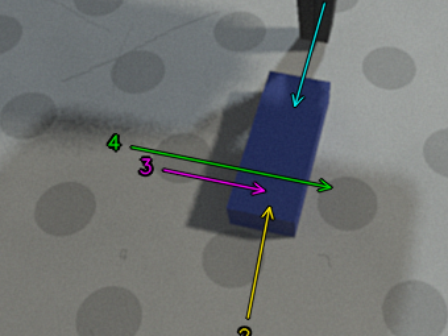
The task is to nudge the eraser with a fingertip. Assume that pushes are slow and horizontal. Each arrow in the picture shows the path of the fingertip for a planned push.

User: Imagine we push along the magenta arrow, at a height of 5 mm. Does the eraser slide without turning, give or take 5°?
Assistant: No.
